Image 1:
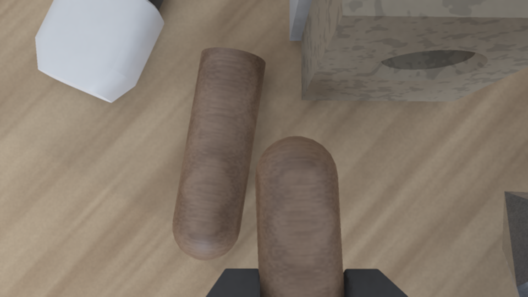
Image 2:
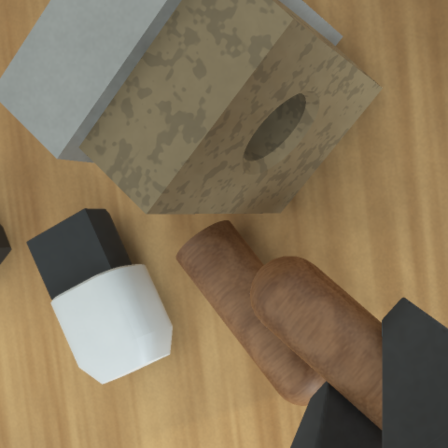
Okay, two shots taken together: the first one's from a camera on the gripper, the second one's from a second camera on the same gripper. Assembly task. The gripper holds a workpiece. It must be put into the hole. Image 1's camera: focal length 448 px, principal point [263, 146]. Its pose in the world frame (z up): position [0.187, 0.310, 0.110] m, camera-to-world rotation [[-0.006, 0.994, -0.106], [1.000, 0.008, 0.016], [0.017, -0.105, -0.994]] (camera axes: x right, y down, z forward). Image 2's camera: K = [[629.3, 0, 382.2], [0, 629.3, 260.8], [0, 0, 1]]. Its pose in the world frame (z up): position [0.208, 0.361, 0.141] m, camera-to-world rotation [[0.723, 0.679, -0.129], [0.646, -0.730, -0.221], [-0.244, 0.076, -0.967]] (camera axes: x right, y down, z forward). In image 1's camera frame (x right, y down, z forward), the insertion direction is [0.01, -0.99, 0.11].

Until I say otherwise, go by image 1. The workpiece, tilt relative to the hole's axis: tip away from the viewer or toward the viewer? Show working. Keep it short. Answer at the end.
Tip at [294, 137]
20 mm back along its center line: [299, 246]
If it were straight, that would be at [294, 246]
The difference has a component of 0.6 px away from the viewer
At about 0.99 px/mm, that's 0.6 / 0.99 = 0.6 mm
Its back end leans asin(0.6 / 20) = 2° that way, so its tip points toward the viewer
So: Toward
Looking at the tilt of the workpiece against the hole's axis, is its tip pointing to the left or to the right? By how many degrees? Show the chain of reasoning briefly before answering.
Tip at [294, 137]
20 mm back along its center line: [299, 246]
If it were straight, that would be at [294, 246]
The difference has a component of 4.4 px to the right
At about 5.48 px/mm, that's 4.4 / 5.48 = 0.8 mm
Its back end leans asin(0.8 / 20) = 2° that way, so its tip points to the left
So: 2° left
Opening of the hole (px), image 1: [427, 67]
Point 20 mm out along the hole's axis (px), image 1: [430, 179]
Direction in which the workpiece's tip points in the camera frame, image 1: [-0.04, -1.00, 0.09]
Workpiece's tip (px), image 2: [261, 270]
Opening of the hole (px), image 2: [281, 134]
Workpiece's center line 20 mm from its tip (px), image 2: [337, 337]
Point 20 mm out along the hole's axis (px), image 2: [360, 206]
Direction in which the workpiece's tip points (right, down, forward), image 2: [-0.76, -0.64, 0.12]
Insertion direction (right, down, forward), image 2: [-0.72, -0.68, 0.13]
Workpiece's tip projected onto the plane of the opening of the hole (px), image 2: [218, 228]
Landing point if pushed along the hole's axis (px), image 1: [294, 72]
